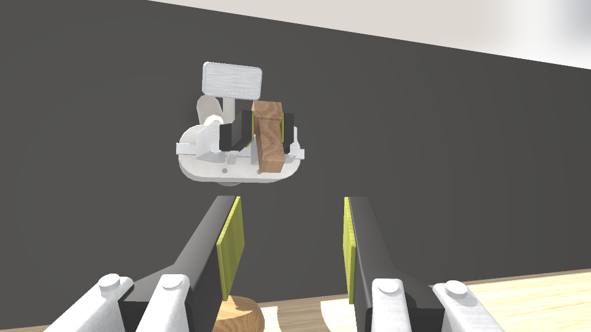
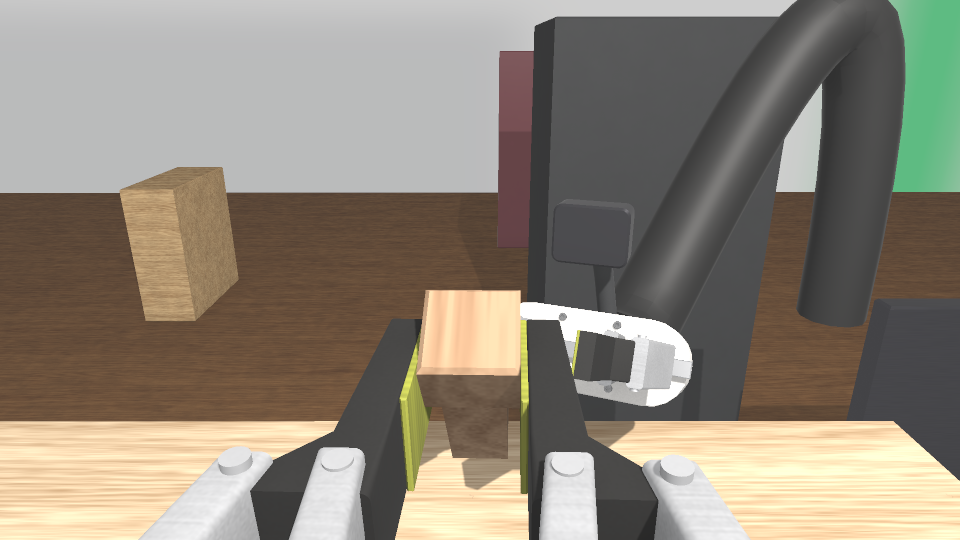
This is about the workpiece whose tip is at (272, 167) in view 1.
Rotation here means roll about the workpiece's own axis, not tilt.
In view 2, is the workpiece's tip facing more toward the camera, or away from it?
away

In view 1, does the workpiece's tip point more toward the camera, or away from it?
toward
